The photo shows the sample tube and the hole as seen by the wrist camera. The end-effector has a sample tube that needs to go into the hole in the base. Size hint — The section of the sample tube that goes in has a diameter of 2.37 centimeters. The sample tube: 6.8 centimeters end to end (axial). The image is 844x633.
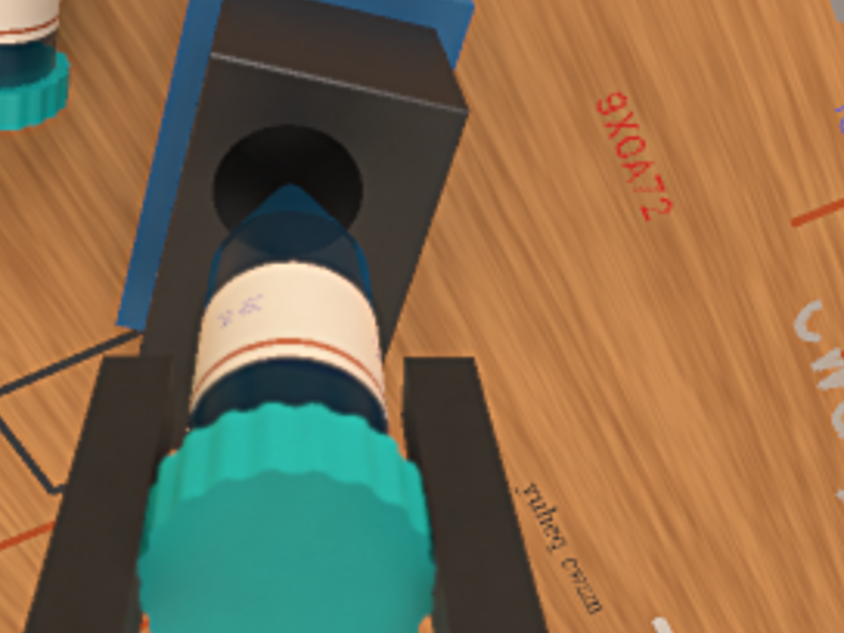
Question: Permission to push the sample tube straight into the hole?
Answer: Yes. It's lined up and straight, so push it straight in.
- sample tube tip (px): (290, 200)
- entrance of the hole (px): (287, 192)
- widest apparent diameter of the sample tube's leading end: 34 px
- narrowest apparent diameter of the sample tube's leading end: 30 px
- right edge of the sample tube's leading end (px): (307, 200)
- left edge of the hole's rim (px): (212, 191)
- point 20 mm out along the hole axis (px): (286, 264)
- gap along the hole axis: 1.8 mm
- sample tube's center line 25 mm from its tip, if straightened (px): (289, 296)
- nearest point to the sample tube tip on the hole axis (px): (287, 198)
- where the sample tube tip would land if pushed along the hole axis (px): (290, 194)
